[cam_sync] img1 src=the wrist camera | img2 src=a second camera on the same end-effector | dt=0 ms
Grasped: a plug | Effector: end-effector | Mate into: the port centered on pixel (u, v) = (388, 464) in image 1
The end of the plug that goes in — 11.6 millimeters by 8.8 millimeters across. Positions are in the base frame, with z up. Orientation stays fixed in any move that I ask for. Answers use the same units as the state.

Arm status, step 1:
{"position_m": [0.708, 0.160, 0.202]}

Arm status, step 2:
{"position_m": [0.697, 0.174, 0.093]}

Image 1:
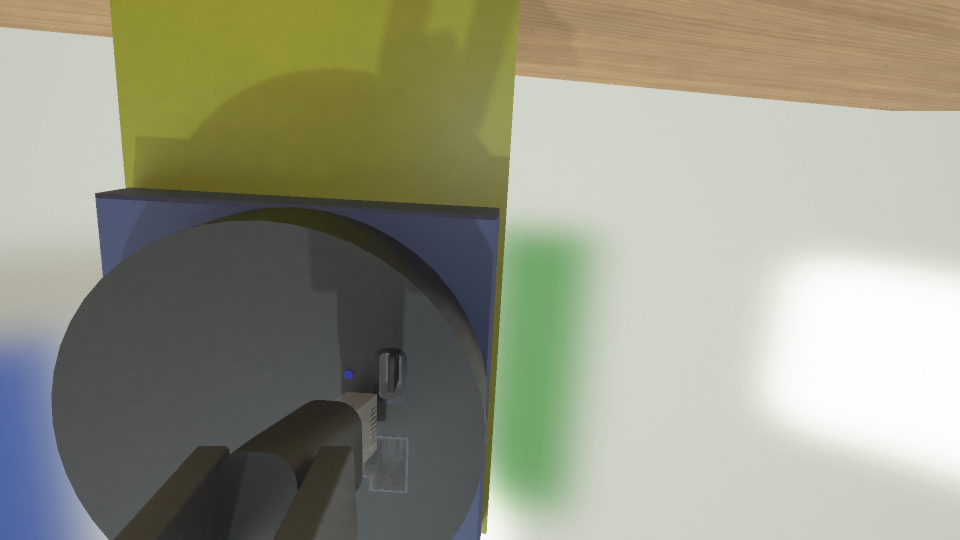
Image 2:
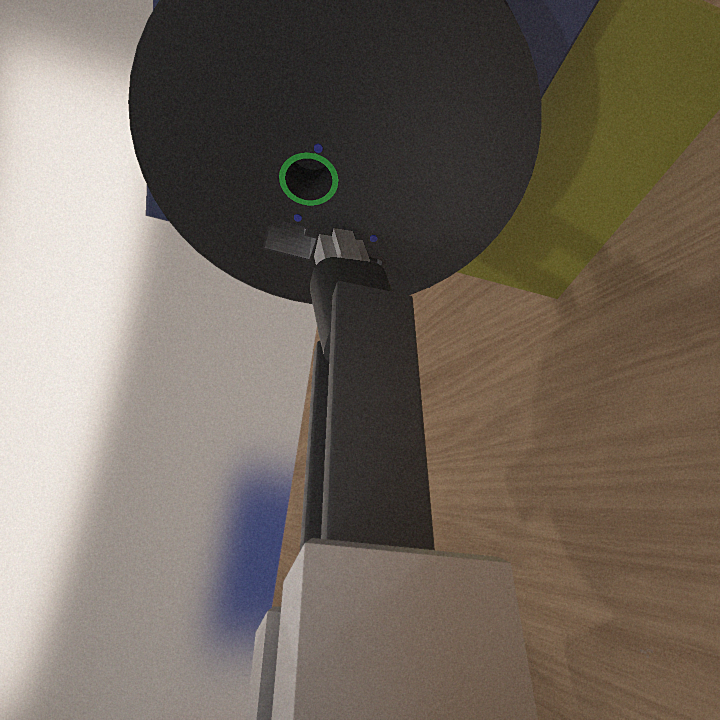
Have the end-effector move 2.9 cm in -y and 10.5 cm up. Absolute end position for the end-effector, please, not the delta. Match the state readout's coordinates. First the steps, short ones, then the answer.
Now at [0.697, 0.174, 0.093]
Move by [0.000, -0.029, 0.105]
x: 0.697 + 0.000 = 0.697
y: 0.174 - 0.029 = 0.145
z: 0.093 + 0.105 = 0.198
=> [0.697, 0.145, 0.198]
